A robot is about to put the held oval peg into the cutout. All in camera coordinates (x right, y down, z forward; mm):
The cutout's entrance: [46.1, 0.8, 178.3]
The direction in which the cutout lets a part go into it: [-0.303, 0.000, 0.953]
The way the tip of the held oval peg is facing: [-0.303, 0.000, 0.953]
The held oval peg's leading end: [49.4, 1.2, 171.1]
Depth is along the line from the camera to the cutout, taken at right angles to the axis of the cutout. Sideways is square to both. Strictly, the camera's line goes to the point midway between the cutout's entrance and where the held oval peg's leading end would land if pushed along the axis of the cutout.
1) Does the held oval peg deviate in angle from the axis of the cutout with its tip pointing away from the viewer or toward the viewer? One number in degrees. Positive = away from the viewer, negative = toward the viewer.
0
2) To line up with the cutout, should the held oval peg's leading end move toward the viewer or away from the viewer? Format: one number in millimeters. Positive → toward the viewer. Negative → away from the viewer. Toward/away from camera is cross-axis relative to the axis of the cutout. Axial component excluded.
1
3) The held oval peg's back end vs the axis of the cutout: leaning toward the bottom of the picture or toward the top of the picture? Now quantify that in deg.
0 degrees
